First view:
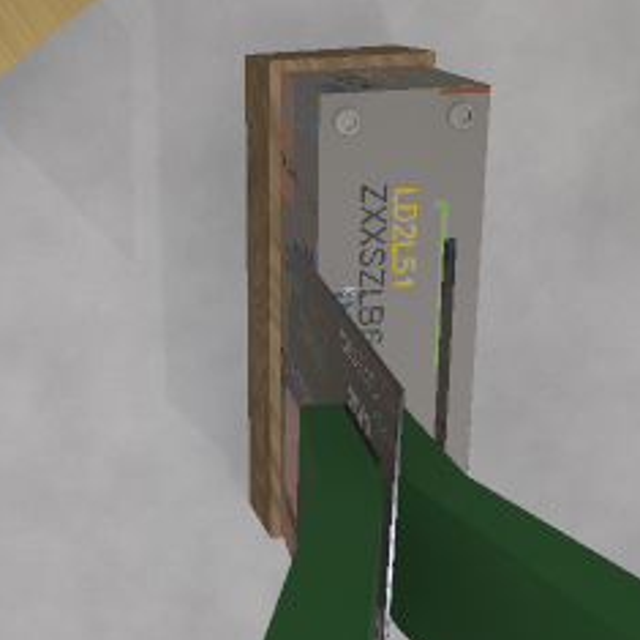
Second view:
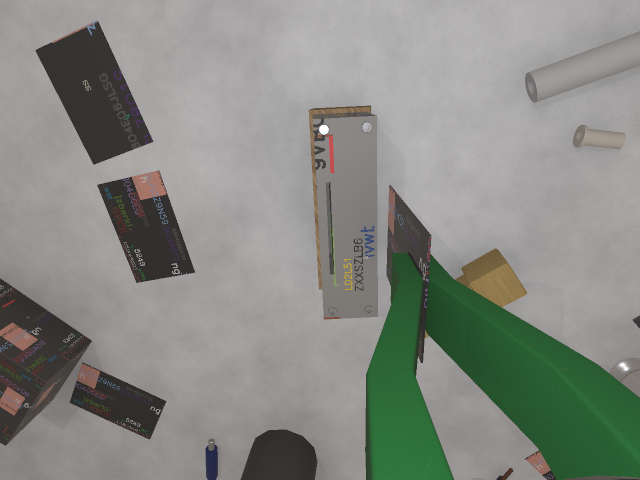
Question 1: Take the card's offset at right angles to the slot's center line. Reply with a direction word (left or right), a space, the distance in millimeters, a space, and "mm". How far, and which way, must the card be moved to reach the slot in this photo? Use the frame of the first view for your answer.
right 33 mm
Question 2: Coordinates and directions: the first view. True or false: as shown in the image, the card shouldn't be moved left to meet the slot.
True
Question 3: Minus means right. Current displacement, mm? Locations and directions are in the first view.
33 mm
